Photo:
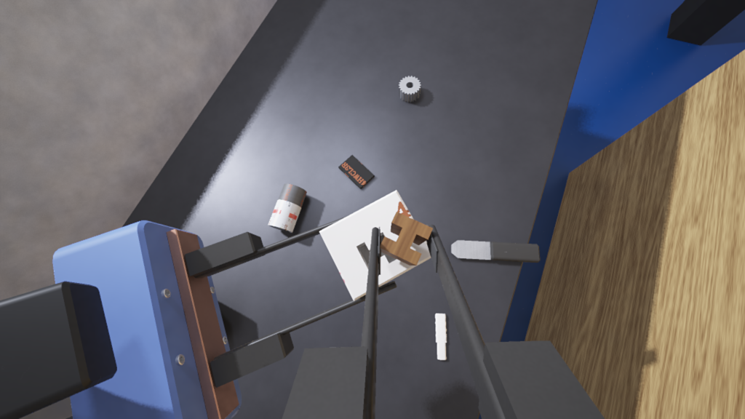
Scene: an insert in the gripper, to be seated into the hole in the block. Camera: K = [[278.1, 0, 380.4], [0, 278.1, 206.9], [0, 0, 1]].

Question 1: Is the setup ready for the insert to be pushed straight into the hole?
No. Twist the insert 36° clockwise, as seen from its tail end. Shift the insert 14 mm to the left and 4 mm toward the bottom of the picture. Then push it straight in.
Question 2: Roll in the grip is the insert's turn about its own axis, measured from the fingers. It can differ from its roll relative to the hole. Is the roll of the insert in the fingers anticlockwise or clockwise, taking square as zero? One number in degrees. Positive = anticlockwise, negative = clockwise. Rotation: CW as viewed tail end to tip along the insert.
-28
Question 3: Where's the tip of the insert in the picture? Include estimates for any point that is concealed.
(401, 244)
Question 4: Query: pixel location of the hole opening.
(376, 252)
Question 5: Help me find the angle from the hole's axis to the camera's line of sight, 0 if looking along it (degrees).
4°
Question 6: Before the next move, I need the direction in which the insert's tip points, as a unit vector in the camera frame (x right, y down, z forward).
[0.02, 0.21, 0.98]
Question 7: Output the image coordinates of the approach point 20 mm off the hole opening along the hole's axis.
(374, 250)
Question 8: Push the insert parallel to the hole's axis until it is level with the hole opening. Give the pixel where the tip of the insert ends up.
(401, 245)
